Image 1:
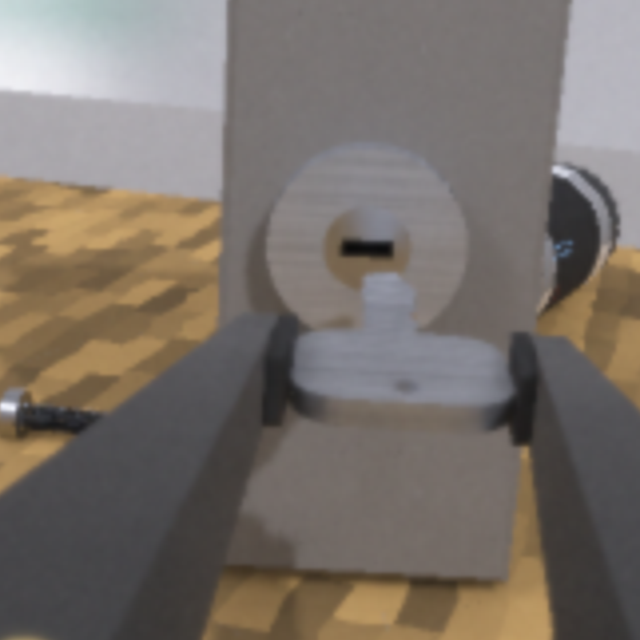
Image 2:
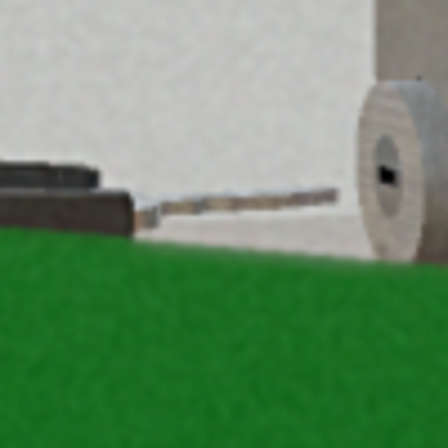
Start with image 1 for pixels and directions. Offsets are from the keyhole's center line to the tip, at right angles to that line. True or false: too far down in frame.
True

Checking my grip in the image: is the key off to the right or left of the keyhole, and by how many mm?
Right, 3.2 mm

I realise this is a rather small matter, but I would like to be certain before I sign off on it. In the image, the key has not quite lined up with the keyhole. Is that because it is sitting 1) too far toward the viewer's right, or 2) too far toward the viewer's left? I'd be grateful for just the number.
1
